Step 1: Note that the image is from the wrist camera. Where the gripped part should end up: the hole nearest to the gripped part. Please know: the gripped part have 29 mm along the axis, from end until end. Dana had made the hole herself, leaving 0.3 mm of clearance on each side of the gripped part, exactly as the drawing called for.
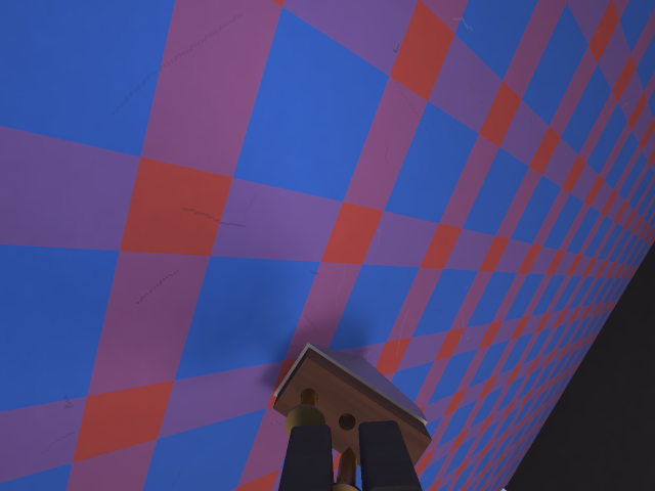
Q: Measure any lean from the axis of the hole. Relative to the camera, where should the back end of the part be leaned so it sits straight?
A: Away from the camera
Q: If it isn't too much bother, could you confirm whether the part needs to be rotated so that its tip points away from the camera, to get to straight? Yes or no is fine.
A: No
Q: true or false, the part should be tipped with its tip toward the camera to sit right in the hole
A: true
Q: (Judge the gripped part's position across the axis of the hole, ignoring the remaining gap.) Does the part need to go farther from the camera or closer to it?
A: Closer to the camera, by 4 mm.
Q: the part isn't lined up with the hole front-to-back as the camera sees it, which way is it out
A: back, away from the camera
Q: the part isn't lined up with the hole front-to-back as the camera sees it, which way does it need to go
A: forward, toward the camera
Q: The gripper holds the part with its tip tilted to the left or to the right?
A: The tip is tilted to the right.
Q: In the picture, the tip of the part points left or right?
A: right
